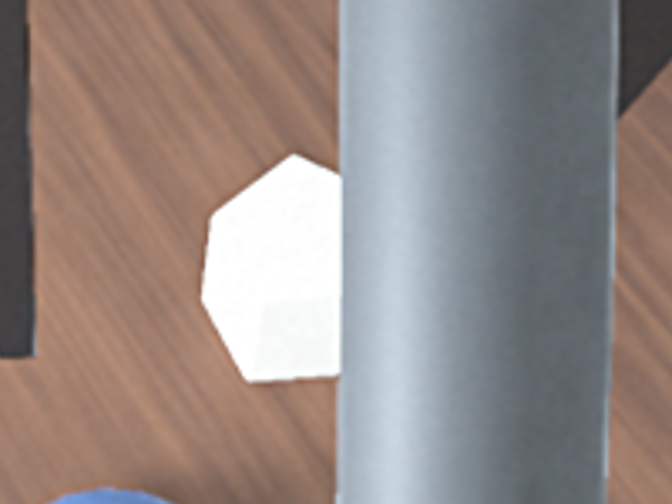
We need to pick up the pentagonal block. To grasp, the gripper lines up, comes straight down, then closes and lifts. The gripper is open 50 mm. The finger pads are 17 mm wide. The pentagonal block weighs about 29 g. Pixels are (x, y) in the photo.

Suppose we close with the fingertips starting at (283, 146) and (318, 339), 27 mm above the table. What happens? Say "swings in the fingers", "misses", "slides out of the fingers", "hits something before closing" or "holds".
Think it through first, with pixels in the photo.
Way in: clear.
The fingers overlap it by 6 mm from their tips.
Width at the pads: 35 mm
Once gripped, the pads press on it head-on.
Weight: about 29 g
Center of mass: (298, 275), 1 mm horizontally from the middle of where it's gripped
The pads can hold that.
Answer: holds
